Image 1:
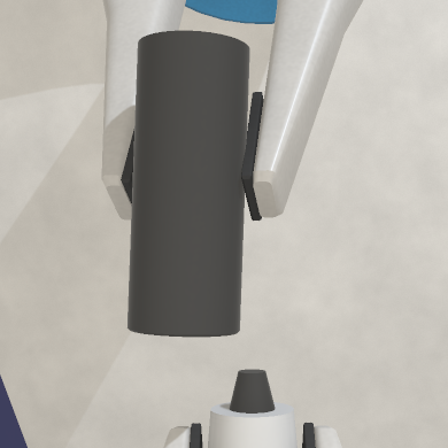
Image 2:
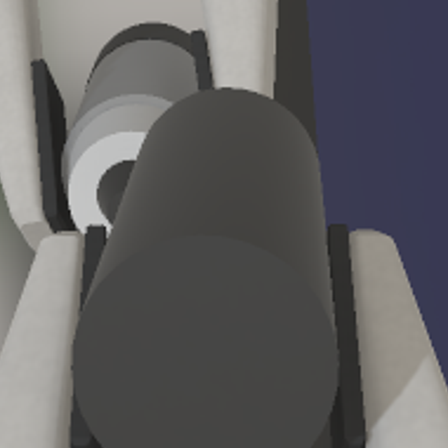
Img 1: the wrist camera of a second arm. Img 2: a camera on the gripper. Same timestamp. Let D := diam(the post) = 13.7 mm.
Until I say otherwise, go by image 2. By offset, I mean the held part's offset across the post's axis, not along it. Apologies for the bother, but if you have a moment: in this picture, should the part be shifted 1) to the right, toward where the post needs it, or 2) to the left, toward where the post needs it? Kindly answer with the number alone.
2

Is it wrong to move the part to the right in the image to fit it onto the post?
Yes

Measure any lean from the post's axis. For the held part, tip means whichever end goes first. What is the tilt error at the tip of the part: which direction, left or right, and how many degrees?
Right, 2°

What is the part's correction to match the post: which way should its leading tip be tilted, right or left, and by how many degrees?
Left, 2 degrees

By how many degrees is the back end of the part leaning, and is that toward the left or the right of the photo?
2°, toward the left.

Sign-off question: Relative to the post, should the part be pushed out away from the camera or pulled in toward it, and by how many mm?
Out away from the camera, 5.8 mm
